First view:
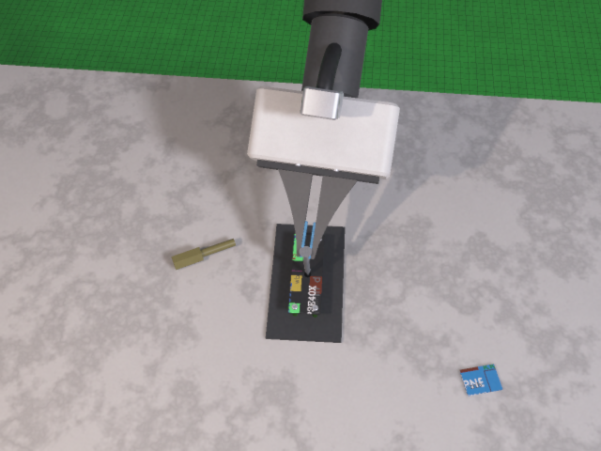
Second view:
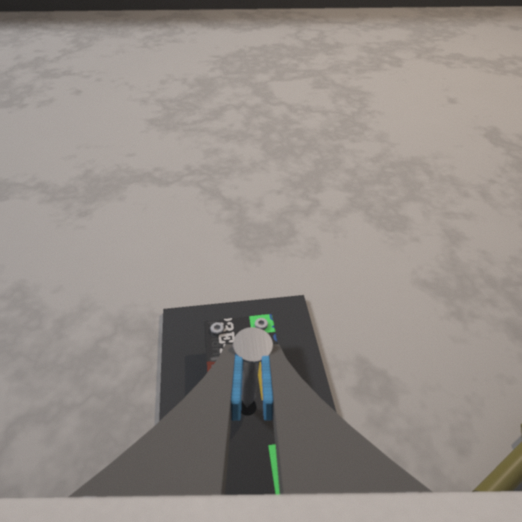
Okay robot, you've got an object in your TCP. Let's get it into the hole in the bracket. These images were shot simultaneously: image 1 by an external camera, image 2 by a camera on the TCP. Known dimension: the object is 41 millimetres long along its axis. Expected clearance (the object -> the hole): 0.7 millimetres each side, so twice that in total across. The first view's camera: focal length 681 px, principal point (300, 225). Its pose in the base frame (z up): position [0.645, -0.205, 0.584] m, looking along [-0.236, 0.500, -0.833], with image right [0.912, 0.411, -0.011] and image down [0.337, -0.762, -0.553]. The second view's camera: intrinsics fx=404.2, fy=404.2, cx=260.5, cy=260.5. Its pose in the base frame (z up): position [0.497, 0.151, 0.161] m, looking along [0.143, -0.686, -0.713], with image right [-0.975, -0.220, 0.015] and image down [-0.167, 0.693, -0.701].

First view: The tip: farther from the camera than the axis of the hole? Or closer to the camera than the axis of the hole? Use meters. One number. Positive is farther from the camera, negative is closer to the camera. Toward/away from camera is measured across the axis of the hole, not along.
-0.0002

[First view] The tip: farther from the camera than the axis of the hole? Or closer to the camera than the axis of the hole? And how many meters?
Closer, 0.0002 m

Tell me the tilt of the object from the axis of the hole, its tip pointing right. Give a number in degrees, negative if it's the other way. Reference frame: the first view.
+3

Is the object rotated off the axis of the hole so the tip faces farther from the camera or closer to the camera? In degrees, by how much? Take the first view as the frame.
Closer, 1°
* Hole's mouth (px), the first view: (307, 274)
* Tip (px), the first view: (307, 274)
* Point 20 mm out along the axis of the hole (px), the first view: (307, 263)
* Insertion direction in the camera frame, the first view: [0.01, 0.55, 0.83]
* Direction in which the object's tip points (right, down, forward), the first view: [0.06, 0.56, 0.83]
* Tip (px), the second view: (247, 406)
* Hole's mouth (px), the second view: (247, 406)
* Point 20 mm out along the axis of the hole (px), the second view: (247, 380)
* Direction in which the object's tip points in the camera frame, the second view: [-0.07, 0.70, 0.71]
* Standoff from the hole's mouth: 0.0002 m
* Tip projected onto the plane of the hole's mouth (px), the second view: (247, 406)
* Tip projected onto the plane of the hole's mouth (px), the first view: (307, 274)
